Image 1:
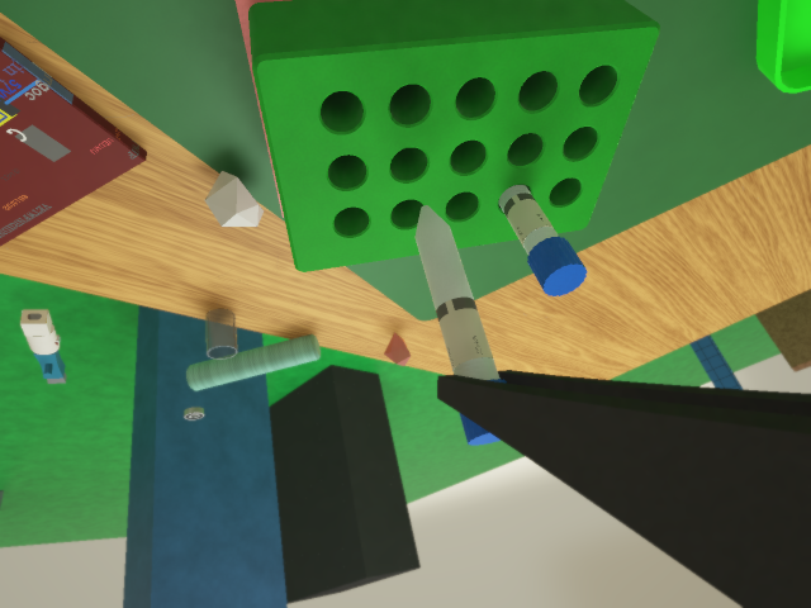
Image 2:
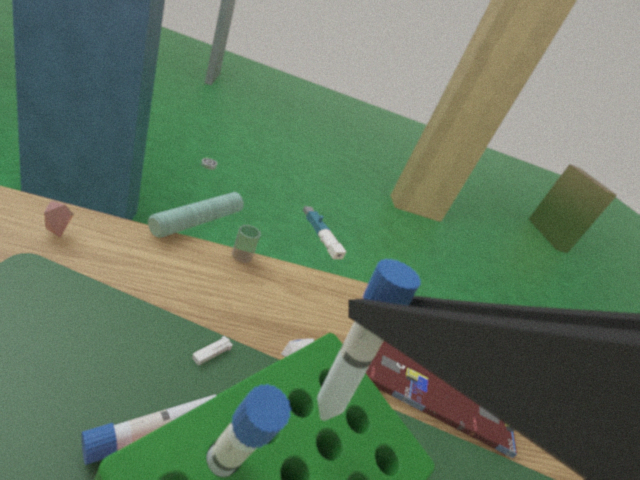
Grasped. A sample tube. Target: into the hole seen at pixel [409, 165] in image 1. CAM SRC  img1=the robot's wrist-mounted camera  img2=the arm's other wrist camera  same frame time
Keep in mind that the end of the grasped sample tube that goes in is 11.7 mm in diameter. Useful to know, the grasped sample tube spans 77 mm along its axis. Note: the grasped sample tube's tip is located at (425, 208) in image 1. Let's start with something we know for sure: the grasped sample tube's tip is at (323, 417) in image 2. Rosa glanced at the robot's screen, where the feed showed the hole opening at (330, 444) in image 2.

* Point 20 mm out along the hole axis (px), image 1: (424, 202)
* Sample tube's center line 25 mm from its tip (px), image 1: (444, 271)
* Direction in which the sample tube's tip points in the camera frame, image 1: [-0.22, -0.86, 0.46]
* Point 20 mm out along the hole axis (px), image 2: (353, 425)
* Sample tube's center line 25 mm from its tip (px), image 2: (344, 378)
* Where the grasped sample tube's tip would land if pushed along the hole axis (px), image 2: (311, 427)
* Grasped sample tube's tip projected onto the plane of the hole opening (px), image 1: (417, 189)
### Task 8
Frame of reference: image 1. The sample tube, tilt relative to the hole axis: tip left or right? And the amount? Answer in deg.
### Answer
Right, 4.5°
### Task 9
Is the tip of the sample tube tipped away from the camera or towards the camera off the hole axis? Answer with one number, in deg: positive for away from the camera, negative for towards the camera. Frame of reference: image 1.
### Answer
-12.0
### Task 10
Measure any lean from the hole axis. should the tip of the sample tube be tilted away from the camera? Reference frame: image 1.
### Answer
yes
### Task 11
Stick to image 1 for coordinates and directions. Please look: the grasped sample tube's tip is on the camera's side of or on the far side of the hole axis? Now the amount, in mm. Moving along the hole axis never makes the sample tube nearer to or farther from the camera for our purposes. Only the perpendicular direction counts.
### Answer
Far side, 10.1 mm
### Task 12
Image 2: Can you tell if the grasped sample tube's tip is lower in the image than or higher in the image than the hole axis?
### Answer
Higher
